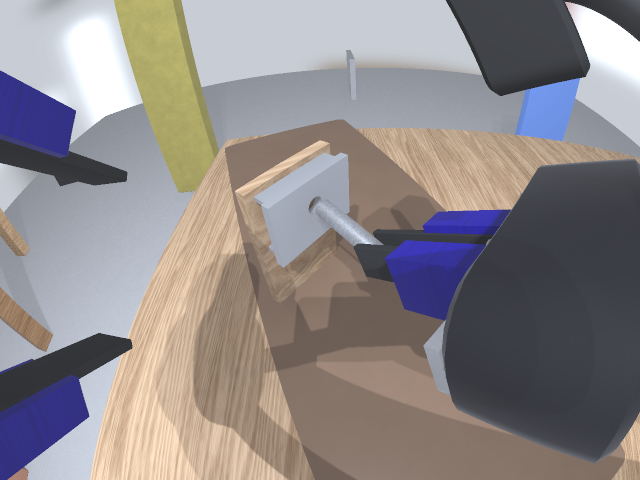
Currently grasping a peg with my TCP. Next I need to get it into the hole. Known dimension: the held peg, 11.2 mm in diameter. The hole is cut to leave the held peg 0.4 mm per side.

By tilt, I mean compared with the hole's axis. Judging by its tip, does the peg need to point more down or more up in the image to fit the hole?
down
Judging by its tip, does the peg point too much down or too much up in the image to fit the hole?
up
